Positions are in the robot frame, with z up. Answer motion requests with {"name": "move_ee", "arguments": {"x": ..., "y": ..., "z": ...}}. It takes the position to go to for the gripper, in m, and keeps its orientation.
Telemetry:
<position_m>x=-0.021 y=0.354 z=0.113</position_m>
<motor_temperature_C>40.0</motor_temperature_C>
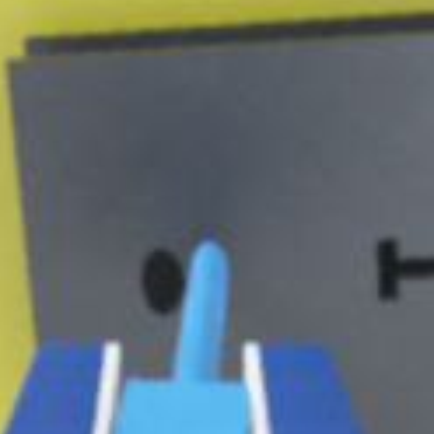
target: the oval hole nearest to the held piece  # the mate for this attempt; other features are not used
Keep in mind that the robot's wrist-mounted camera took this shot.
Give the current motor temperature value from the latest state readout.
40.0 C

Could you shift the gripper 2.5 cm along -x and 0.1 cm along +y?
{"name": "move_ee", "arguments": {"x": -0.046, "y": 0.355, "z": 0.113}}
